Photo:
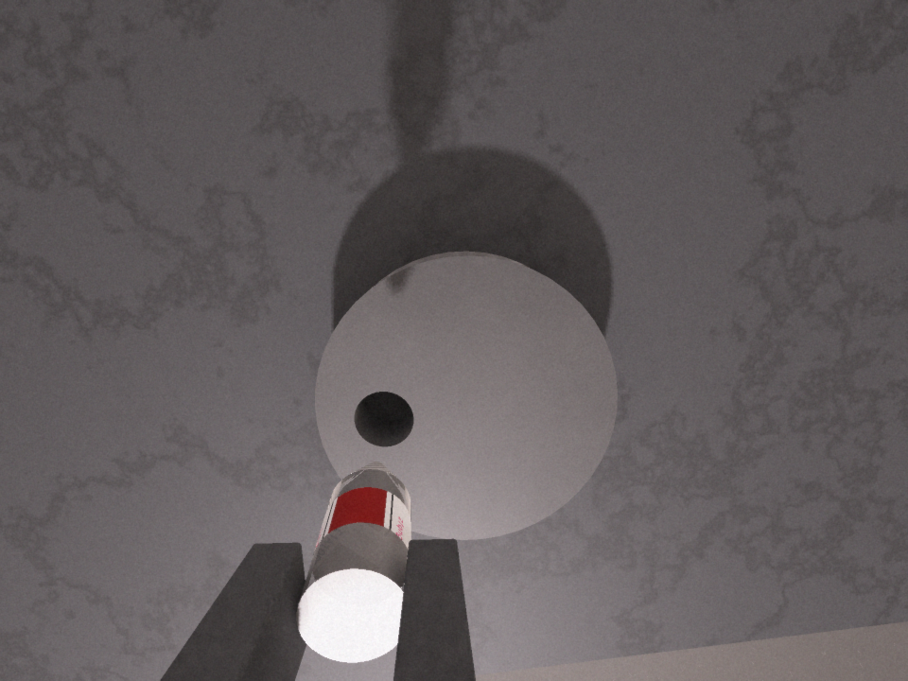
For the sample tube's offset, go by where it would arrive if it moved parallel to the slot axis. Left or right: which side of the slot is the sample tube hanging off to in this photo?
right
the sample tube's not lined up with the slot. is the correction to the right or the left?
to the left
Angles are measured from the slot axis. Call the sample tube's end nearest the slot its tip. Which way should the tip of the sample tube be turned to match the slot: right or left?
Right
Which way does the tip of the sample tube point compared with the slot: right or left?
Left
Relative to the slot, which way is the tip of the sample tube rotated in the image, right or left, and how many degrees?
Left, 4 degrees
